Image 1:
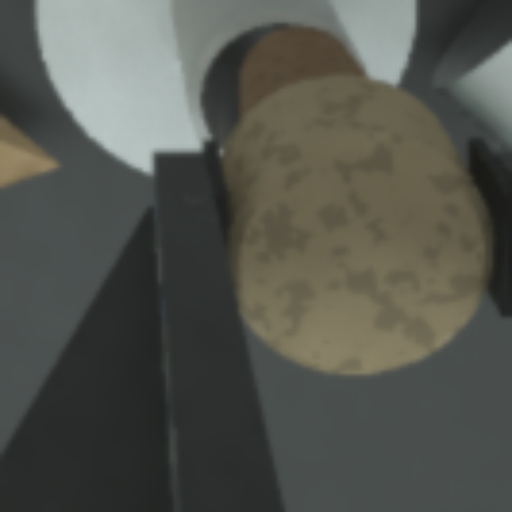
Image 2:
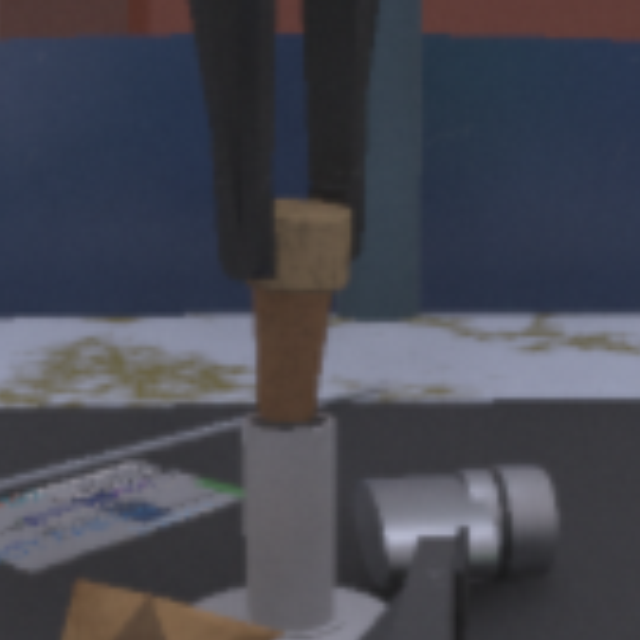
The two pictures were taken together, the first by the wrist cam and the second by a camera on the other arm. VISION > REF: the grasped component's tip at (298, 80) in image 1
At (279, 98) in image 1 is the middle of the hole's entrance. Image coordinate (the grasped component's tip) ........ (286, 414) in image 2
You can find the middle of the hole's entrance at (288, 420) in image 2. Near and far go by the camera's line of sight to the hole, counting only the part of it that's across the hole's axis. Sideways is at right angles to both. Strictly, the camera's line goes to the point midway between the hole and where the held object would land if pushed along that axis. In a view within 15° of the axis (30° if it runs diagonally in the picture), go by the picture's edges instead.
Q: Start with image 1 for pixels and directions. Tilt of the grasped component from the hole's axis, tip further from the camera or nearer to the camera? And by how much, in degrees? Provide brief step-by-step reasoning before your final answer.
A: Tip at (298, 80)
30 mm back along its center line: (337, 192)
If it were straight, that would be at (333, 169)
The difference has a component of 22.6 px further from the camera
At about 10.42 px/mm, that's 22.6 / 10.42 = 2.2 mm
Its tail end leans asin(2.2 / 30) = 4° that way, so its tip points nearer to the camera
So: 4° nearer
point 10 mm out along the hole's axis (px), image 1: (288, 126)
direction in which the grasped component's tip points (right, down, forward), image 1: [0.02, -0.31, 0.95]
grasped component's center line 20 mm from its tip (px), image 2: (291, 322)
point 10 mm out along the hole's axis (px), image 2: (287, 374)
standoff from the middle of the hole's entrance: 0.6 mm
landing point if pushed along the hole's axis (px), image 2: (286, 416)
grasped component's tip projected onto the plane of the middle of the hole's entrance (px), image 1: (297, 79)

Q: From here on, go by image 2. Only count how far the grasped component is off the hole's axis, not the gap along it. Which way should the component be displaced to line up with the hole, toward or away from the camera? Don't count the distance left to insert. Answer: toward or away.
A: toward

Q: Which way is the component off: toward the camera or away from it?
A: Away from the camera, 2.9 mm.
